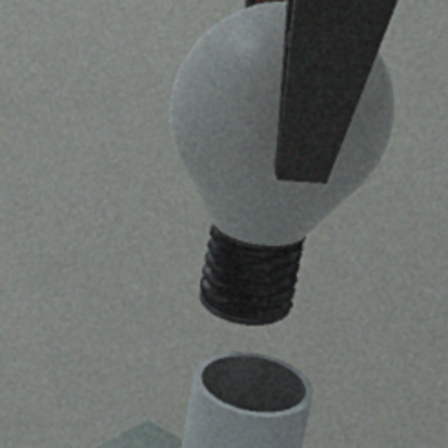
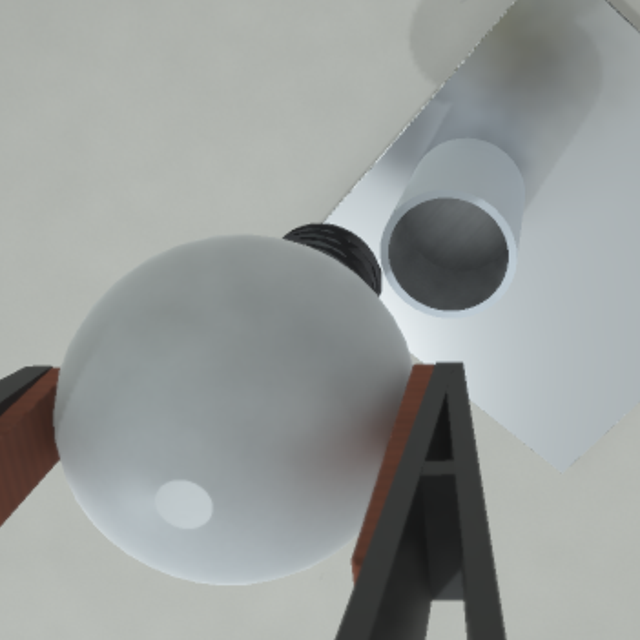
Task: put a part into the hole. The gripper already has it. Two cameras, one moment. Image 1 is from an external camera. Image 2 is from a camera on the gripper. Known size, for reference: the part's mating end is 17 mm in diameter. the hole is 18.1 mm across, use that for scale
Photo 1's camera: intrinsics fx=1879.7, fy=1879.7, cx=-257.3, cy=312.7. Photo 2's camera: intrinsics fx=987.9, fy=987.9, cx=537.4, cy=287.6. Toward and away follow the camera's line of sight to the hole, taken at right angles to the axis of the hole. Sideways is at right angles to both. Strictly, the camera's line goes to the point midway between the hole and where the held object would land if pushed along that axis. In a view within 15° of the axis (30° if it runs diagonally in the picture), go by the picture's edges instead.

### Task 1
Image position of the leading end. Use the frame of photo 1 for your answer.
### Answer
(244, 303)

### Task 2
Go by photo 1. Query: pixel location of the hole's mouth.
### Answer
(253, 383)

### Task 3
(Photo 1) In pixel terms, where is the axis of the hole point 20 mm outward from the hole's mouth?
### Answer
(272, 286)

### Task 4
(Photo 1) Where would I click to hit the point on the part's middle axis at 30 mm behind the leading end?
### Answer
(271, 156)

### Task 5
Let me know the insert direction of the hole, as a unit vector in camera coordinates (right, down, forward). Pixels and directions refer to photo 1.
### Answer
[-0.02, 0.85, 0.53]

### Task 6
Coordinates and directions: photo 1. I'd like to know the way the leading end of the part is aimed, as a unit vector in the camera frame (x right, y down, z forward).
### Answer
[-0.02, 0.85, 0.53]

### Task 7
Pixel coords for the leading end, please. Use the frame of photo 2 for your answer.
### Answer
(325, 275)

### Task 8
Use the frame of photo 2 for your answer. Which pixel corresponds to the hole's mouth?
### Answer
(448, 255)

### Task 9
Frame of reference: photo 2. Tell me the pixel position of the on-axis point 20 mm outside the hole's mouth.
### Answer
(431, 308)

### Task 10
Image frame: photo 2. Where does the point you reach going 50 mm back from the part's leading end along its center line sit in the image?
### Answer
(210, 462)

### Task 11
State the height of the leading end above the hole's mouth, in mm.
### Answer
6.0 mm

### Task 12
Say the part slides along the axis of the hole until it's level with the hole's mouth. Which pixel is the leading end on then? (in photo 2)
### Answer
(334, 260)

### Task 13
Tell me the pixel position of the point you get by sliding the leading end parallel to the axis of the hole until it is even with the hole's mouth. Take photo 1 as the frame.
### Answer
(239, 331)

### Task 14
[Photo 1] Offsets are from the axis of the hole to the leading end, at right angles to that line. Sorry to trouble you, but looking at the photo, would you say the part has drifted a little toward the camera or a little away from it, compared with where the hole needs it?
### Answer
away

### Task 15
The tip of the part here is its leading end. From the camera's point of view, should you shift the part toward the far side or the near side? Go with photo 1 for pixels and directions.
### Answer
The near side

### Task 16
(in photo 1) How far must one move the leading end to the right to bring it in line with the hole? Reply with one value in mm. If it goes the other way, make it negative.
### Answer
4.2
